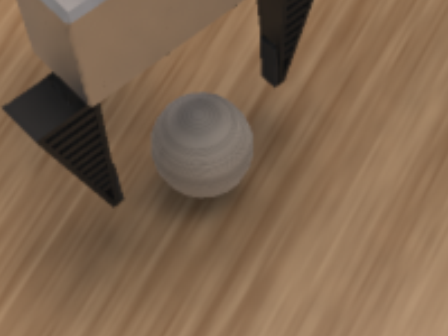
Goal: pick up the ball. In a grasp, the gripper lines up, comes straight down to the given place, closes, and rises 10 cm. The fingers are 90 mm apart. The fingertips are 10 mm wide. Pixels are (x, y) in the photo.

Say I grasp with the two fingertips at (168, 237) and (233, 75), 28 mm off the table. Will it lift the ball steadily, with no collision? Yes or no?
Yes
